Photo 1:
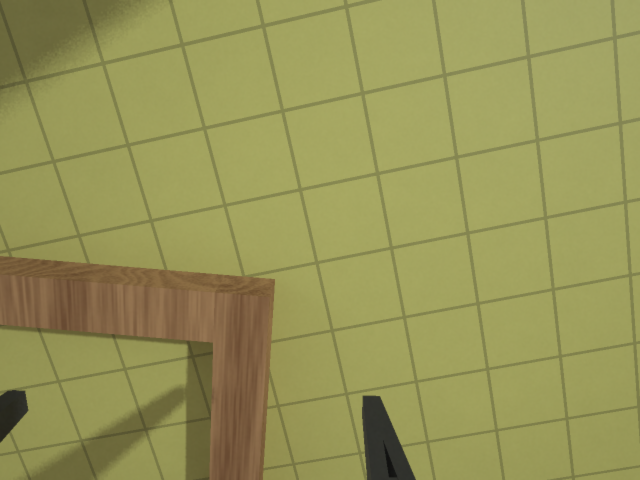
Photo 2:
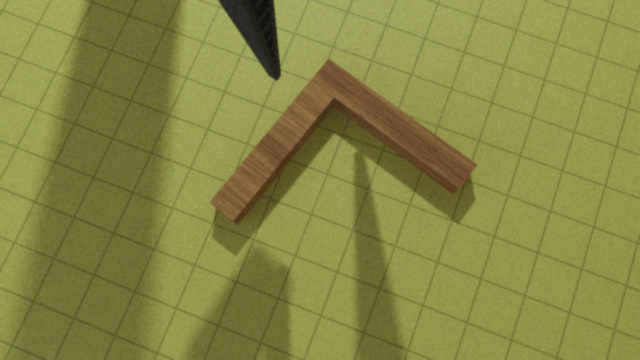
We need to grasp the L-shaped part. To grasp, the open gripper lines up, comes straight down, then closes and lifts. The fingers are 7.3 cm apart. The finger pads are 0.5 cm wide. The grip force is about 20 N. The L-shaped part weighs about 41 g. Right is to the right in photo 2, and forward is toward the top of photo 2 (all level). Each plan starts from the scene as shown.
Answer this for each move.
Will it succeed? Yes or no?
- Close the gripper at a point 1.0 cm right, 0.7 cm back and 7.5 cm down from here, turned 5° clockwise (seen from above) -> No
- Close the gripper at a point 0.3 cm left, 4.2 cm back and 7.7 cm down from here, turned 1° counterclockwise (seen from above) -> No
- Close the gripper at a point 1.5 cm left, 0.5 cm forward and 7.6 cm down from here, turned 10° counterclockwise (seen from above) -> No
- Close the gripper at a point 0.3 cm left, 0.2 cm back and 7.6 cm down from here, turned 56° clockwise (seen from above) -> No
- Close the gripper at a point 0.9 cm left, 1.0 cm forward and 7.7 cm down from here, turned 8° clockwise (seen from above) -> No
